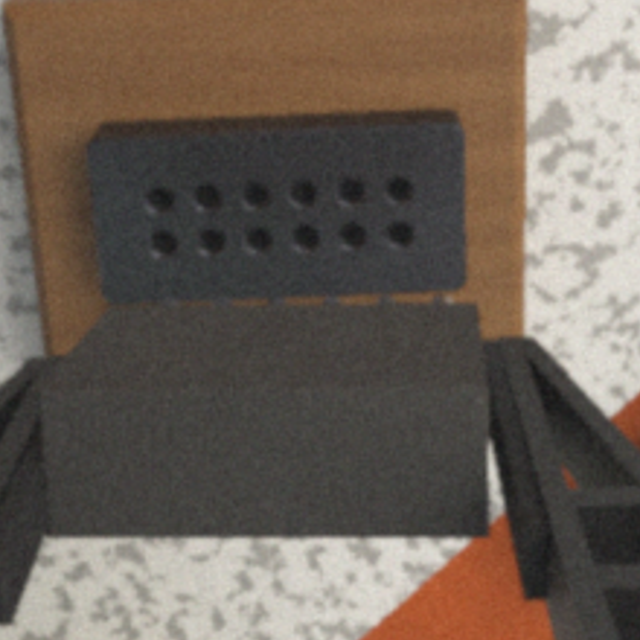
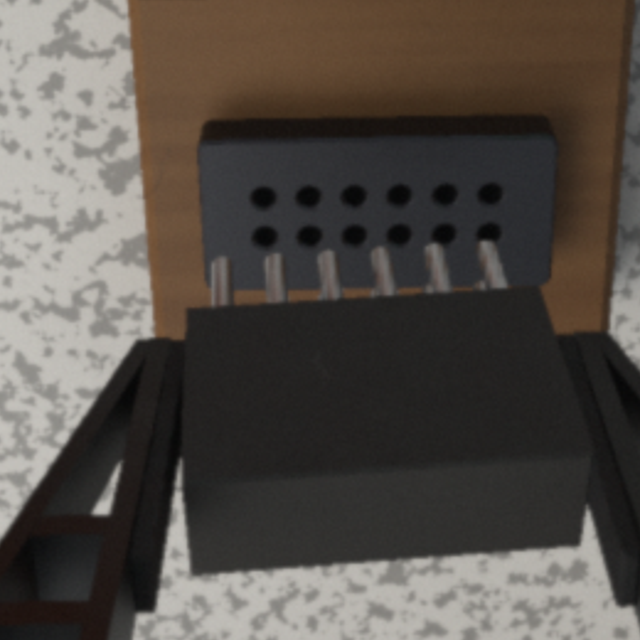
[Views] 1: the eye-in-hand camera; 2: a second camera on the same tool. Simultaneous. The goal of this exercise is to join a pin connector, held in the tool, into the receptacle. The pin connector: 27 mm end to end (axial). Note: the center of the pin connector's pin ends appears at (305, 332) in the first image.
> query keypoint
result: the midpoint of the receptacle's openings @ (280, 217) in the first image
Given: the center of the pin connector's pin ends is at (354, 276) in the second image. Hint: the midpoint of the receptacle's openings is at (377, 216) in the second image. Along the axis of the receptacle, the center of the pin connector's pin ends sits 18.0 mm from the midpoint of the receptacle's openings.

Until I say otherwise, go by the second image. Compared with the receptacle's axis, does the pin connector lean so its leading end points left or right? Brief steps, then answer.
Leading end at (354, 276)
20 mm back along its center line: (378, 444)
If it were straight, that would be at (360, 415)
The difference has a component of 16.2 px right
At about 12.18 px/mm, that's 16.2 / 12.18 = 1.3 mm
Its back end leans asin(1.3 / 20) = 4° that way, so its leading end points left
Answer: left
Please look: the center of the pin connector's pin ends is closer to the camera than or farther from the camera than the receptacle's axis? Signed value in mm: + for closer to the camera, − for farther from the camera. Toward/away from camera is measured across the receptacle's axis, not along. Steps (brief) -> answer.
The second image: leading end at (354, 276), receptacle at (377, 216)
The first image: leading end at (305, 332), receptacle at (280, 217)
Let g be the gap along the axis, d the offset away from the second image's camera, and s the offset to the right in the second image
s ≈ -2.8 mm
In the second image it looks 5.5 mm out along the axis: 0.51 g + 0.86 d + 0.02 s = 5.5
In the first image it looks 10.3 mm out along the axis: 0.39 g - 0.9 d + 0.2 s = 10.3
Solving: g = 18.1 mm, d = -4.2 mm
Answer: 4.2
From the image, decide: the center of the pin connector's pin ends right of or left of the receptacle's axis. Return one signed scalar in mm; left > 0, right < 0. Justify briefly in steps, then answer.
Leading end at (354, 276), receptacle at (377, 216)
Gap along the axis ≈ 18.0 mm
Pushed straight in, it lands at (350, 184)
Its miss has a component of 25.0 px left
Scale that way ≈ 8.95 px/mm
Offset = 25.0 / 8.95 = 2.8 mm
Answer: 2.8
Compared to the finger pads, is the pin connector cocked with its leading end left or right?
left
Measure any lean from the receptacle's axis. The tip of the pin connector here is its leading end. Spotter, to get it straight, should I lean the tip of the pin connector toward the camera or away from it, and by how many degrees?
Away from the camera, 9°
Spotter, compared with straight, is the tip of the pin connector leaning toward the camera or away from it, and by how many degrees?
Toward the camera, 9°
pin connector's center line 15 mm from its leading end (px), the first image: (284, 396)
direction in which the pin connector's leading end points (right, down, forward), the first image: [0.05, -0.13, 0.99]
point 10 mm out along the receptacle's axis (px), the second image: (381, 266)
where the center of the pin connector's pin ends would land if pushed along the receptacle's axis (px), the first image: (310, 251)
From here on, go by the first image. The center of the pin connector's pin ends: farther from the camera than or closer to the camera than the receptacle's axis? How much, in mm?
3.7 mm farther
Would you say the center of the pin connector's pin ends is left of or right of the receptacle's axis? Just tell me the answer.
right
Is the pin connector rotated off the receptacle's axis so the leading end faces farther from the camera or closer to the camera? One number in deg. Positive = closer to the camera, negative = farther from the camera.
-8
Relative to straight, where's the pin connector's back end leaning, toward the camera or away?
It's leaning toward the camera.
